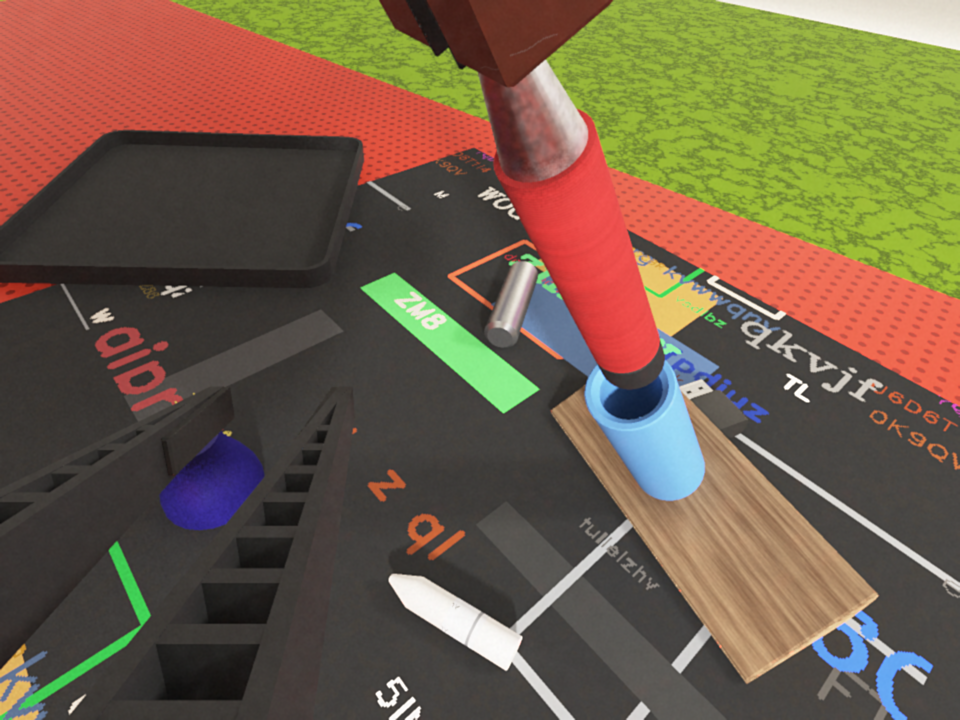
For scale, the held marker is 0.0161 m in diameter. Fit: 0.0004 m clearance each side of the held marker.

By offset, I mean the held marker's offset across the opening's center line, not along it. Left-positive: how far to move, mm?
3.6 mm

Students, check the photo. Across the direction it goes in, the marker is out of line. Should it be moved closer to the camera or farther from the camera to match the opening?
Closer

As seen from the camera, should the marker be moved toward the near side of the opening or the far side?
near

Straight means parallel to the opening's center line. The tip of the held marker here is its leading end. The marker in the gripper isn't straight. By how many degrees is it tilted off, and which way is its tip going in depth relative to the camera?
2°, tip away from the camera
